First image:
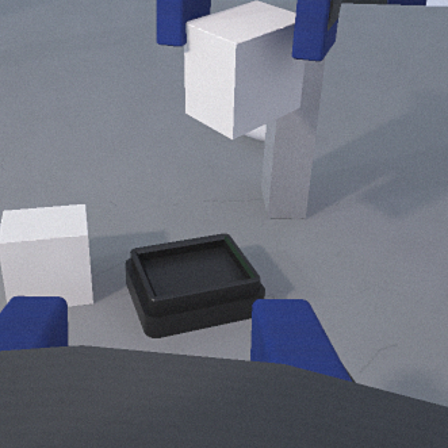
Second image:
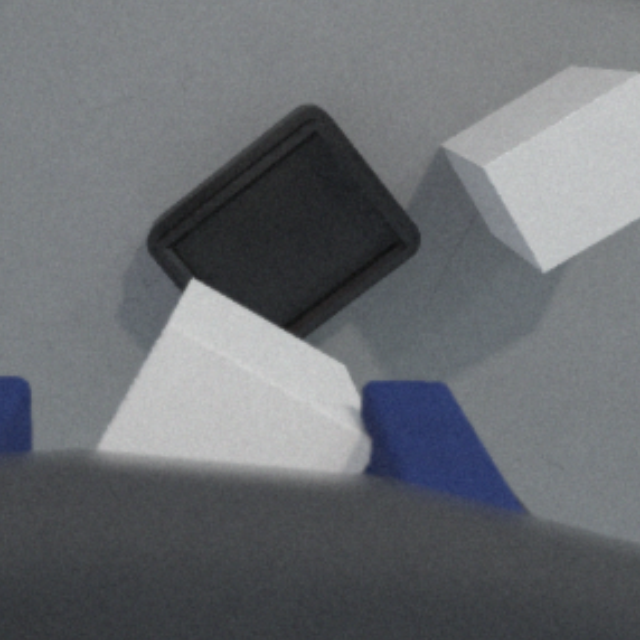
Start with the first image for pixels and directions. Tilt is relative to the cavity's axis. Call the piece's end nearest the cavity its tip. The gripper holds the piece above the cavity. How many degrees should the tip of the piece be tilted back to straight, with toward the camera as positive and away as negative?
+8.7°
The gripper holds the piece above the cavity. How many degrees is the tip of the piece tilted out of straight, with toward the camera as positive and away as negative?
-8.7°
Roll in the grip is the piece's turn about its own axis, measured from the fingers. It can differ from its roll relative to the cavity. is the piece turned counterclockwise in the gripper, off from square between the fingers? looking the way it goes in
no
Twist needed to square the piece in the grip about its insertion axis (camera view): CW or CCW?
CCW
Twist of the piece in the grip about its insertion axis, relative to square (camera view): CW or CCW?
CW
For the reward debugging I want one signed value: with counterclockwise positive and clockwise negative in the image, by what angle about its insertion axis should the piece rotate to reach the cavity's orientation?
-21.6°
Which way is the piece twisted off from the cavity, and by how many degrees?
Counterclockwise, 21.6°
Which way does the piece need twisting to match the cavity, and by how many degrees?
Clockwise, 21.6°
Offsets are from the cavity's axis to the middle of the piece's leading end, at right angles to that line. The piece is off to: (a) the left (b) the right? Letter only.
b
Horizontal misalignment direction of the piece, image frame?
right
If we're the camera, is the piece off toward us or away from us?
away from us
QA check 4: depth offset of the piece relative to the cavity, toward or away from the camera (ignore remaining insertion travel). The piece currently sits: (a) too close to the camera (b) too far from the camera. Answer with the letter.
b
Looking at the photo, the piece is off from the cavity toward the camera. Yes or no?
No
